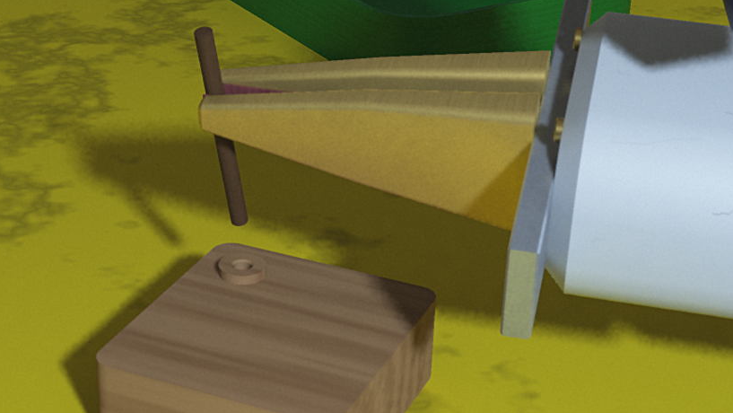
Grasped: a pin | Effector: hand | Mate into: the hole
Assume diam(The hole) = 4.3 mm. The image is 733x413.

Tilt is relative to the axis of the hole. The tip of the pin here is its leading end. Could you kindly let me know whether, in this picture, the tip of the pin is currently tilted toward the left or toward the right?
The tip is tilted toward the right.

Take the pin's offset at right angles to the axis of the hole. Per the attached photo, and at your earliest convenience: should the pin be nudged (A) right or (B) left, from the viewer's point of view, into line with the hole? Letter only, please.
A

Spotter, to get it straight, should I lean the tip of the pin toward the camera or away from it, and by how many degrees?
Toward the camera, 16°

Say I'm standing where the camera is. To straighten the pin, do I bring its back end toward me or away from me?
Away
